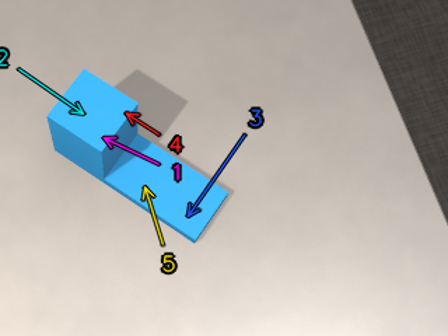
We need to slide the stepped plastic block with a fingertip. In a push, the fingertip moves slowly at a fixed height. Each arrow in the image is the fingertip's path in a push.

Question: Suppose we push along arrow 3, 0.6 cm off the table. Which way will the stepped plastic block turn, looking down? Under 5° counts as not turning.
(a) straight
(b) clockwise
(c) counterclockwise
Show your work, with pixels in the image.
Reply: The push goes from (244, 134) to (188, 216).
In the image, it goes mostly down.
The center of mass is at (109, 140). Projected to the push's height, it's at (110, 151).
The push's line passes right of the center of mass.
Pushing down, right of the center of mass, turns it clockwise.
Answer: b
